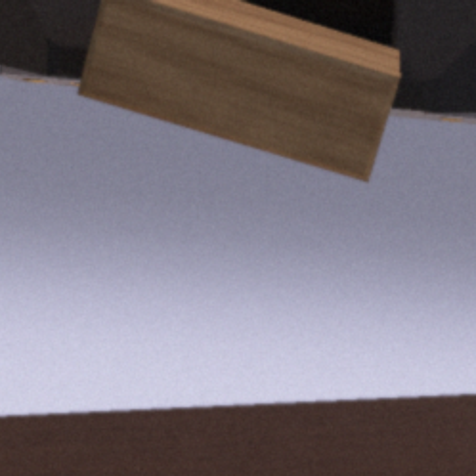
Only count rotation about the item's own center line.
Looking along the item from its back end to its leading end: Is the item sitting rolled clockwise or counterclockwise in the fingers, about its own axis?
counterclockwise
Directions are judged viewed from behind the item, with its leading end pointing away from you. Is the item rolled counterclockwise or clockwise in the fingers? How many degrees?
counterclockwise, 12 degrees
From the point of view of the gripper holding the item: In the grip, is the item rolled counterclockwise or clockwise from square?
counterclockwise
